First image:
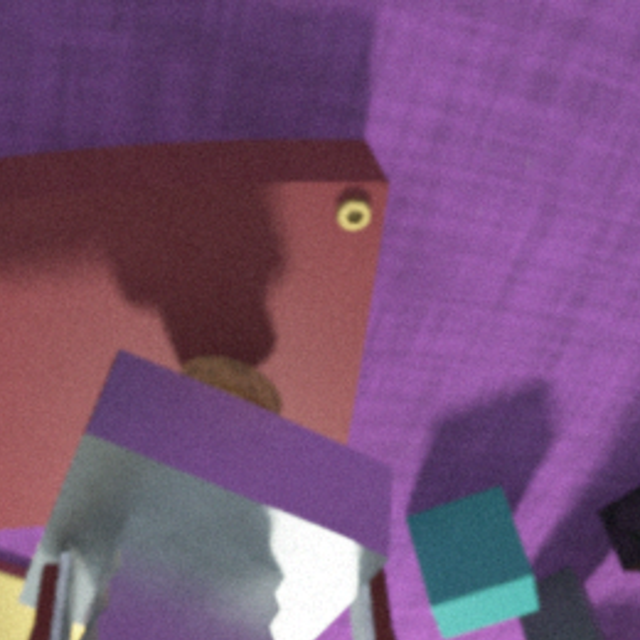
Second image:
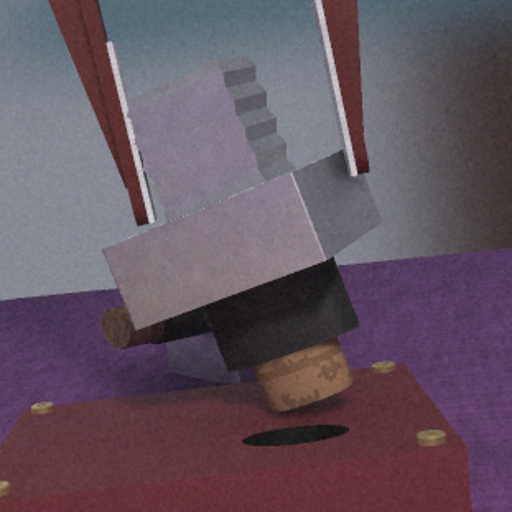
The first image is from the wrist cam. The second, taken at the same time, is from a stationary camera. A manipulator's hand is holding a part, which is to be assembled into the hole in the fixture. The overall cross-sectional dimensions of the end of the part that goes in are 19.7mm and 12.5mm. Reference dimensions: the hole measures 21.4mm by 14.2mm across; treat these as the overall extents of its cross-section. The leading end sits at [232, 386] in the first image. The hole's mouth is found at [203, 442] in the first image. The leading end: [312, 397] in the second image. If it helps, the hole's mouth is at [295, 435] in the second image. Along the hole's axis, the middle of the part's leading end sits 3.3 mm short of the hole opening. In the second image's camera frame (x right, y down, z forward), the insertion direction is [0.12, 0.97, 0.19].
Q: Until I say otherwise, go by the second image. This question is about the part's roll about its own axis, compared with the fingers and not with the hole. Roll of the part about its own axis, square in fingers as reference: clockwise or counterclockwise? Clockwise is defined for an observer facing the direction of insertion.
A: Clockwise
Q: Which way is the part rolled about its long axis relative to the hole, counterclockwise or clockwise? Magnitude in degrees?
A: Clockwise, 22.0°
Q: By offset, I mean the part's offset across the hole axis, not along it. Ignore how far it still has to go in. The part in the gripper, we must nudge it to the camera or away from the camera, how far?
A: To the camera, 17.9 mm.
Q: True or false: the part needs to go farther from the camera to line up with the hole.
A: False
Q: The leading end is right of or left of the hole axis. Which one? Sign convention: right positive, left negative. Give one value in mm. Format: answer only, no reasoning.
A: 4.3
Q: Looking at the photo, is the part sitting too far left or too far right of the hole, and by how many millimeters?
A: Too far right, 4.3 mm
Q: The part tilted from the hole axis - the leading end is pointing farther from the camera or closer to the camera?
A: Closer
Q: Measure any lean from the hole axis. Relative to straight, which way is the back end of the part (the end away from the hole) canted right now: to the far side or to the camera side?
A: Far side
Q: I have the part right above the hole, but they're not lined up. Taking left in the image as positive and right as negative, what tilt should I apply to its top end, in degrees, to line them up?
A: -15.2°
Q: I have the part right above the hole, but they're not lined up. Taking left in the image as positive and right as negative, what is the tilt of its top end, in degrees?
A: 15.2°
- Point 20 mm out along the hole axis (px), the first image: [212, 520]
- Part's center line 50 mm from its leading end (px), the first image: [179, 607]
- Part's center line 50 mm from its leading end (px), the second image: [223, 175]
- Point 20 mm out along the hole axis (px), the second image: [284, 336]
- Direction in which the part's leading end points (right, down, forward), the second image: [0.38, 0.92, 0.13]
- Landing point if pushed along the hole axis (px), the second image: [314, 412]
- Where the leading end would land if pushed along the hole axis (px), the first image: [229, 374]
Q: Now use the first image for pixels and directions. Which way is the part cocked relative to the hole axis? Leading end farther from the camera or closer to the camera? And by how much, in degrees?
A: Farther, 4.8°
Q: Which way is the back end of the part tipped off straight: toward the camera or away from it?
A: The back end is tipped toward the camera.
